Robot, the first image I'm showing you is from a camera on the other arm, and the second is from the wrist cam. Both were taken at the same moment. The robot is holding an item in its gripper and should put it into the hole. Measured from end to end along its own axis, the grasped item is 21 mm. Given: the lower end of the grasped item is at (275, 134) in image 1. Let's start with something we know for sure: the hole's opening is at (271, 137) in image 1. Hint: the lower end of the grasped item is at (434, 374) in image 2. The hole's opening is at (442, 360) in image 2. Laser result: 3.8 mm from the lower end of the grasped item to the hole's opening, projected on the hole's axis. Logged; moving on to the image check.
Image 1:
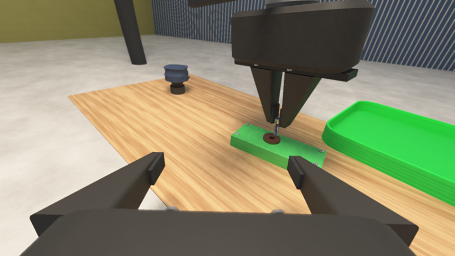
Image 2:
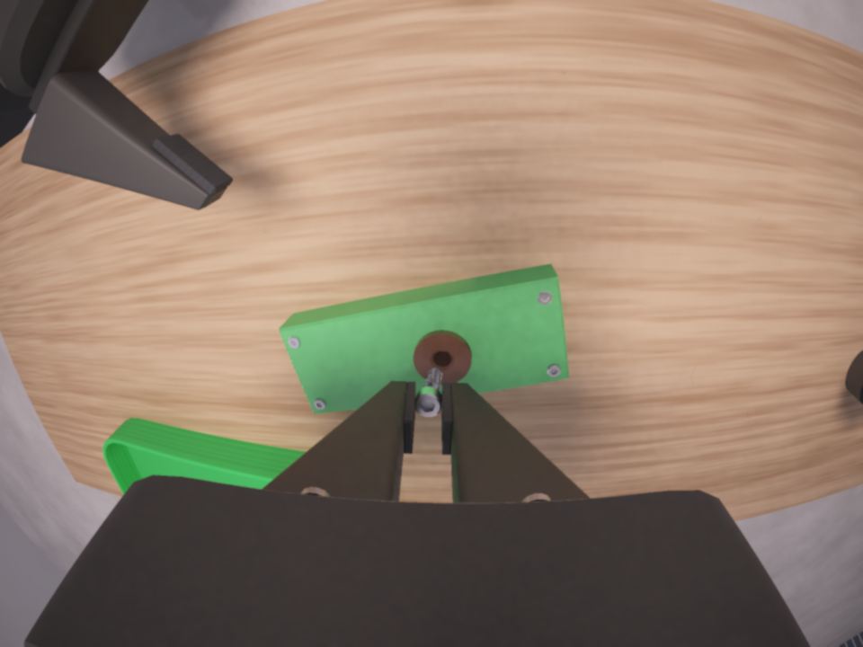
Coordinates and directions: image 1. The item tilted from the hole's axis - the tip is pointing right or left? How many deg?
right, 3°

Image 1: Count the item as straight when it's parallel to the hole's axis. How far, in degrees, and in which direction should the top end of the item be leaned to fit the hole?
3° to the right

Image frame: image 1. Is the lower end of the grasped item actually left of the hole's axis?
no

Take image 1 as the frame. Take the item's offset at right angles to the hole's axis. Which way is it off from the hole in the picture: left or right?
Right

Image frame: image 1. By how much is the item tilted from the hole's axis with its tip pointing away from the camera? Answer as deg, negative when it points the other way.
+6

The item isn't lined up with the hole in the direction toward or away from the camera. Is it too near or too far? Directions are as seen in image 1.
Too far

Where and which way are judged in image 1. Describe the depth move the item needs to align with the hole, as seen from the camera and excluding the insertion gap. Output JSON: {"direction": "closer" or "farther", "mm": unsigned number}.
{"direction": "closer", "mm": 2}

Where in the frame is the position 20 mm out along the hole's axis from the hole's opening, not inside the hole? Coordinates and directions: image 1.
(275, 121)

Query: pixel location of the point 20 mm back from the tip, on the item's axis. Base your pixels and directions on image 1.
(278, 119)

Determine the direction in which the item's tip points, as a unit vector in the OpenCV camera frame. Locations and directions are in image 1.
[0.01, 0.82, 0.58]

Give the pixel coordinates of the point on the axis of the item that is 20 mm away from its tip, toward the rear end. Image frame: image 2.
(428, 404)

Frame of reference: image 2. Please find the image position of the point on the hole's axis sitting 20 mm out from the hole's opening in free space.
(436, 394)

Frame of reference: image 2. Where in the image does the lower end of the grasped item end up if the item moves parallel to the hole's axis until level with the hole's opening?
(435, 368)

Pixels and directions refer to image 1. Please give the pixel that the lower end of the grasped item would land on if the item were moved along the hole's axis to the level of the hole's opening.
(275, 137)

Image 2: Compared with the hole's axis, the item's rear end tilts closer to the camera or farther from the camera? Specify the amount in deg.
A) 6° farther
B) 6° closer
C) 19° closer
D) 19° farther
B
